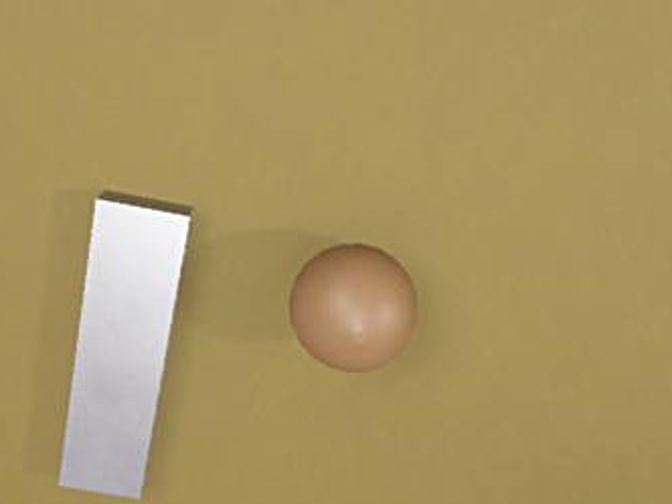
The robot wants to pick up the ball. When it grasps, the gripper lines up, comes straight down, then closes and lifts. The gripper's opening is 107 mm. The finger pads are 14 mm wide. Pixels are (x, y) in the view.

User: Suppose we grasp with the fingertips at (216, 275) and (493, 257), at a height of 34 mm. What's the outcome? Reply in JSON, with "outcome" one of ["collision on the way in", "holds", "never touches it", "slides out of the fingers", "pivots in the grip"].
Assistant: {"outcome": "slides out of the fingers"}
